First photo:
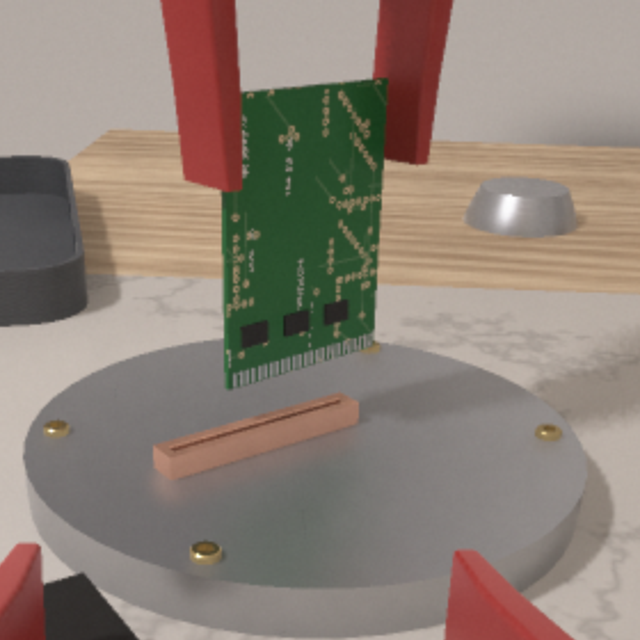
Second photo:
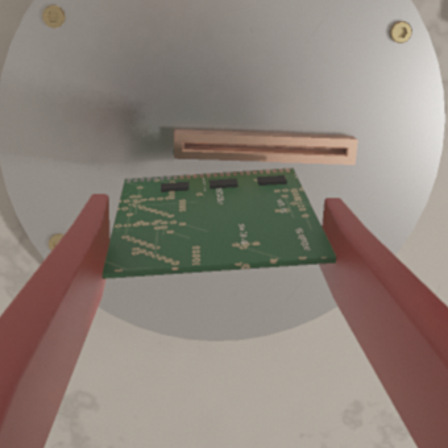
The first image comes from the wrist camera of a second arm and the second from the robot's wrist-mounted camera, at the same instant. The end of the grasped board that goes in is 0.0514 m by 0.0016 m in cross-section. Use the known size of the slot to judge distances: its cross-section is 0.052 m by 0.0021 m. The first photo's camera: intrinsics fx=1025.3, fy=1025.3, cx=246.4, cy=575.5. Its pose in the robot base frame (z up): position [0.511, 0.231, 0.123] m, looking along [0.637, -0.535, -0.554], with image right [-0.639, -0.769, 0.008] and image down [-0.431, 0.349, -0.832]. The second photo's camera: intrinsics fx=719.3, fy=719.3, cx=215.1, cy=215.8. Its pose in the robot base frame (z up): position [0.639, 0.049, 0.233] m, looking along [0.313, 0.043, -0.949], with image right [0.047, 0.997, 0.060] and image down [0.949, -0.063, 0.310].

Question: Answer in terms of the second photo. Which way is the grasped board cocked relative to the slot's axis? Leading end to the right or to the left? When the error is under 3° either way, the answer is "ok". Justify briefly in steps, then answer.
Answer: Leading end at (209, 175)
50 mm back along its center line: (216, 238)
If it were straight, that would be at (220, 229)
The difference has a component of 3.7 px to the left
At about 4.16 px/mm, that's 3.7 / 4.16 = 0.9 mm
Its rear end leans asin(0.9 / 50) = 1° that way, so its leading end points to the right
=> ok

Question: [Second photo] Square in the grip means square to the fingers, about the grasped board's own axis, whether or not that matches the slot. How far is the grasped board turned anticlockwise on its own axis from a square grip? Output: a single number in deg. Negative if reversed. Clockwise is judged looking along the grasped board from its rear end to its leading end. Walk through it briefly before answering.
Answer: Across its leading end, its midline runs from (127, 180) to (291, 170)
Square in the fingers, that would run from (126, 174) to (291, 176)
So it's rolled about 5° anticlockwise
=> 5

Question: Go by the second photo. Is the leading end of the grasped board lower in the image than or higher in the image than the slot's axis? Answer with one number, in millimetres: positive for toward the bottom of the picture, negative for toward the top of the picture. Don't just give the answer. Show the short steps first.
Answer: Leading end at (209, 175), slot at (266, 149)
Gap along the axis ≈ 8.7 mm
Pushed straight in, it lands at (207, 168)
Its miss has a component of 18.3 px toward the bottom of the picture
Scale that way ≈ 3.09 px/mm
Offset = 18.3 / 3.09 = 5.9 mm
=> 5.9

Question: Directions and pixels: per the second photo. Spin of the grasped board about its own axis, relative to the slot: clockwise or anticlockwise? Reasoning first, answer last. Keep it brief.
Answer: Across its leading end, its midline runs from (127, 180) to (291, 170)
Matched to the slot, that would run from (126, 172) to (290, 178)
So it's rolled about 6° anticlockwise
=> Anticlockwise

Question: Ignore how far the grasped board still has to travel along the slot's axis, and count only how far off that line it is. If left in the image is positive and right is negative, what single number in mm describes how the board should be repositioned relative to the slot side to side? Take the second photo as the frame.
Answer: -18.4 mm

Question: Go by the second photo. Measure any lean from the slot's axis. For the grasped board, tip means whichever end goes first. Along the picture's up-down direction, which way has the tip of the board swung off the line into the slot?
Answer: Upward

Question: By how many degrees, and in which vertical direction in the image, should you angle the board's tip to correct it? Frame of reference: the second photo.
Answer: 3° down

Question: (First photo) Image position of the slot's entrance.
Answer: (260, 423)

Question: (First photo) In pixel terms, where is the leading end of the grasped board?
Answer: (302, 366)

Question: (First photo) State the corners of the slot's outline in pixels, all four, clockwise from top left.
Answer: (170, 446), (337, 398), (342, 401), (175, 450)

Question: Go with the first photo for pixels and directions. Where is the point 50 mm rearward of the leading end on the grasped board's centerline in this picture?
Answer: (307, 163)

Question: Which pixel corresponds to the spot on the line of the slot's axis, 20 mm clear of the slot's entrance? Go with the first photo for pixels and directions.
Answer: (261, 347)

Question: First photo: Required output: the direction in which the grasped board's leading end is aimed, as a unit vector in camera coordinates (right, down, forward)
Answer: [0.01, 0.86, 0.51]

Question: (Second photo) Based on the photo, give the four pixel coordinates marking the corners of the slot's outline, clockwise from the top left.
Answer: (184, 143), (347, 148), (346, 155), (184, 149)

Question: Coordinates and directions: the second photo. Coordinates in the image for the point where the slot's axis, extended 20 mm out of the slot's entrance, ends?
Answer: (274, 164)

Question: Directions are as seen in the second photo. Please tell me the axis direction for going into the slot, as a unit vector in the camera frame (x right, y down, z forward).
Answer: [-0.06, -0.31, 0.95]

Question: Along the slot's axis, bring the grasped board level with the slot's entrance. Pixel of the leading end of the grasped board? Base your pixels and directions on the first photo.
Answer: (301, 397)

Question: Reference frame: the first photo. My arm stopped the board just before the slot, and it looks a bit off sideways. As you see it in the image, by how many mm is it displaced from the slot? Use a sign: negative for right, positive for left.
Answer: -10.5 mm

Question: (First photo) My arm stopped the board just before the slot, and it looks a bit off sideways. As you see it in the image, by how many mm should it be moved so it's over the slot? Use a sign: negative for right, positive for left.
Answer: +10.5 mm
